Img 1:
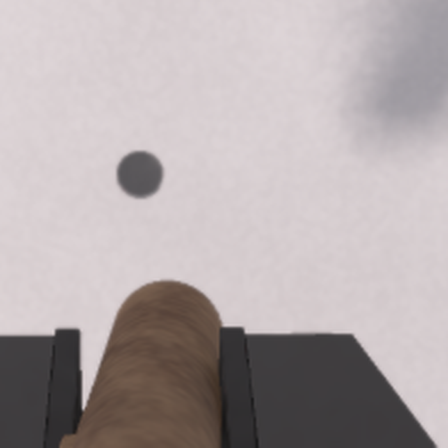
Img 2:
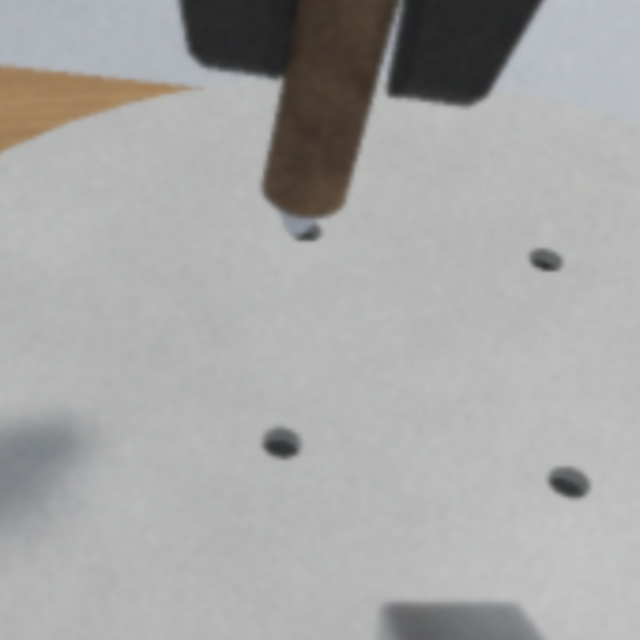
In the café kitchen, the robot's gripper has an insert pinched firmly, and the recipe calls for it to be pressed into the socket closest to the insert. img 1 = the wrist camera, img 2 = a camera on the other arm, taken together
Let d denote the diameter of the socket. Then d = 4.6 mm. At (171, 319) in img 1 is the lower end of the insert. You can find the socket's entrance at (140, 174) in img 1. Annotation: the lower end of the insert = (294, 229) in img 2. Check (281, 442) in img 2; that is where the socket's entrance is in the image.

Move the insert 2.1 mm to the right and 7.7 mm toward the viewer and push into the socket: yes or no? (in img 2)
No. Tilt the insert's tail end 4° to the left, pivoting on its tip. Then make that move, and slide it straight in.
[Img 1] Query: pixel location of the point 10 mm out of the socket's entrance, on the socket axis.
(139, 192)
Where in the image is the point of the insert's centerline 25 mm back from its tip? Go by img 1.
(151, 428)
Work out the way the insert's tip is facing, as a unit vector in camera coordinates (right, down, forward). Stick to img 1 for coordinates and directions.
[0.08, 0.05, 1.00]
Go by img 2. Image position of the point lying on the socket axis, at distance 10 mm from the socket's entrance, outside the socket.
(291, 381)
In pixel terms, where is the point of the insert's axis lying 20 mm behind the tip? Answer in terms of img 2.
(335, 55)
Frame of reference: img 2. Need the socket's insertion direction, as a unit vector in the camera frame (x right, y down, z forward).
[-0.03, 0.67, 0.74]
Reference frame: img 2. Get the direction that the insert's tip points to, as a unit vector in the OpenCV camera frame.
[-0.09, 0.66, 0.74]
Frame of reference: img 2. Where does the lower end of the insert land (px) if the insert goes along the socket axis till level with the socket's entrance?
(270, 391)
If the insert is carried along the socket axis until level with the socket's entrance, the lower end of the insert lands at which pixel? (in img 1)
(166, 254)
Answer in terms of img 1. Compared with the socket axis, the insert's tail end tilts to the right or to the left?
Left
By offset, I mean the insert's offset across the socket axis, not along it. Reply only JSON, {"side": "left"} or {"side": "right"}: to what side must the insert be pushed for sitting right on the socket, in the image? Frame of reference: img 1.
{"side": "left"}
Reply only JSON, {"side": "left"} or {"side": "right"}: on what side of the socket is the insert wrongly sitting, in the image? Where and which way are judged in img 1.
{"side": "right"}
